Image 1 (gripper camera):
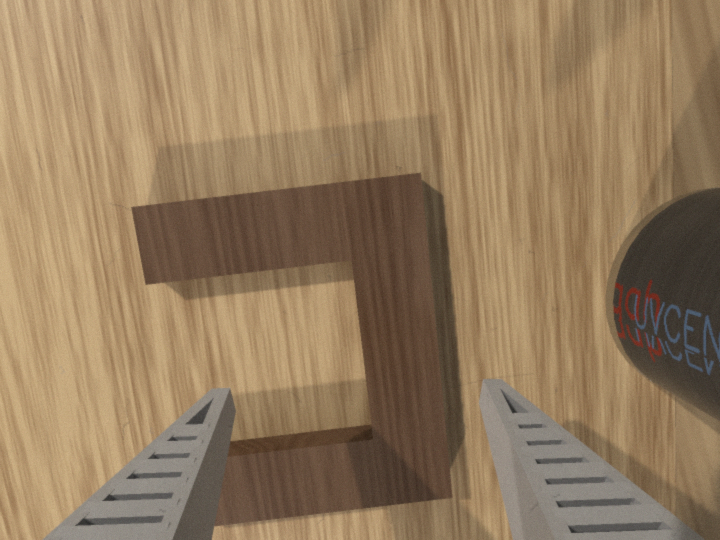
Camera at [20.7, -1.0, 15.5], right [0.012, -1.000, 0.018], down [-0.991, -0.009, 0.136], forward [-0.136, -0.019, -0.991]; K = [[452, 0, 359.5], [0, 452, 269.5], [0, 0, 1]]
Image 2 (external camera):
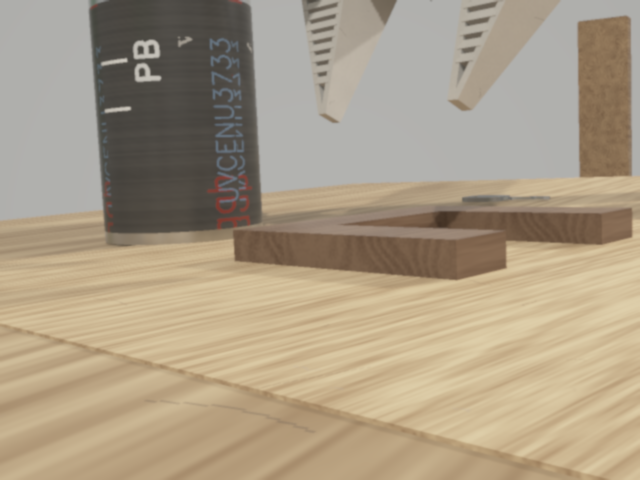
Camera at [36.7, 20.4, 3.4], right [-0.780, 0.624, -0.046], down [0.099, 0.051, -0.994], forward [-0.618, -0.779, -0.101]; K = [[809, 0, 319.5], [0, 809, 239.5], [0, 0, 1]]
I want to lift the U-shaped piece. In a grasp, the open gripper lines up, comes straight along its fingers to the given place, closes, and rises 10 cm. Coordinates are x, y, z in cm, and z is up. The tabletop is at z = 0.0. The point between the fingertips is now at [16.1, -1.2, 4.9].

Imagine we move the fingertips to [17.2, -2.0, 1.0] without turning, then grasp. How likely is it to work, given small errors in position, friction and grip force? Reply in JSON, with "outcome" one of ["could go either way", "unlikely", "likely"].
{"outcome": "could go either way"}
